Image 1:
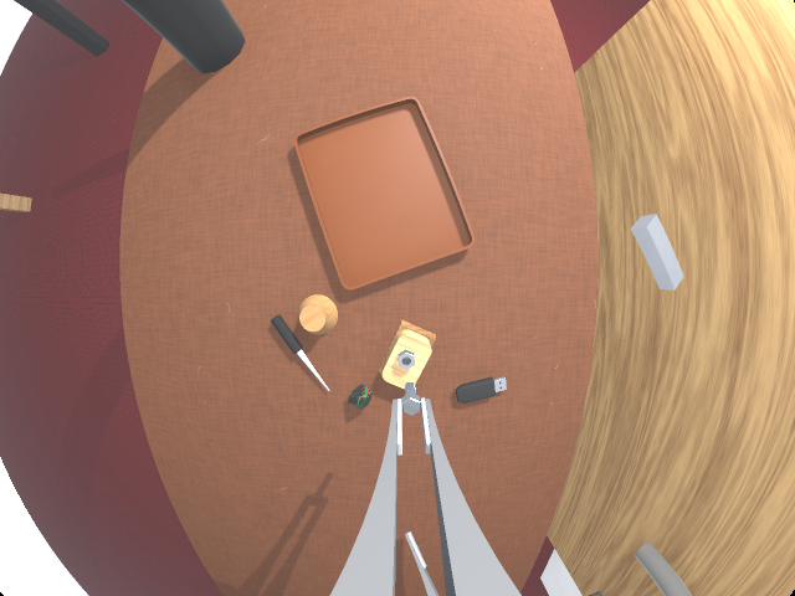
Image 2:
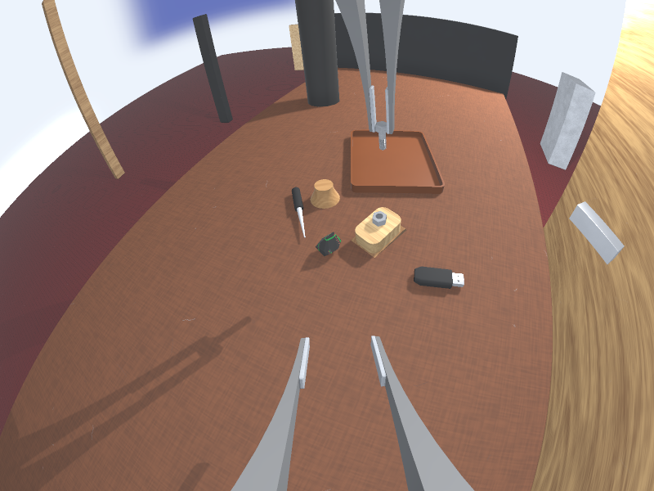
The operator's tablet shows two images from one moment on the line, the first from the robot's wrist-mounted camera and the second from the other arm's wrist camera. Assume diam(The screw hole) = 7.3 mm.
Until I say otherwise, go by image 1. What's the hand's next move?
Move the held bolt 1.6 mm to the left and 14.0 mm further from the camera. Then guide it straight in.

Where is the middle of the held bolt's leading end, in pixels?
(410, 386)

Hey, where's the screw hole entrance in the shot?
(406, 361)

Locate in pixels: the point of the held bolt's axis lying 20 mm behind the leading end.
(411, 403)

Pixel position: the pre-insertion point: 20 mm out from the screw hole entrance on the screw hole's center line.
(407, 371)

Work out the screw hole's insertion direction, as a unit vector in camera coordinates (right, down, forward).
[0.01, -0.18, 0.98]

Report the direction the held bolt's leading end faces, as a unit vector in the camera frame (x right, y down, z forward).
[0.01, -0.18, 0.98]

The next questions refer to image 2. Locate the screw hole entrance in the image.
(379, 216)

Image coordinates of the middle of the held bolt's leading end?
(382, 148)

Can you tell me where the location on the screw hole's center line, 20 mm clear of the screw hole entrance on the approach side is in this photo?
(379, 201)

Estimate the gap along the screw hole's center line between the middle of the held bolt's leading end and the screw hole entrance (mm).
70.6 mm

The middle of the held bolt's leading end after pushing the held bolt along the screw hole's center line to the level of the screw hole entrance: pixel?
(383, 206)

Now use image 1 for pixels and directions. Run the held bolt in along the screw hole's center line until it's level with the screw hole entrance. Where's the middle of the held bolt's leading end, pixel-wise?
(407, 344)
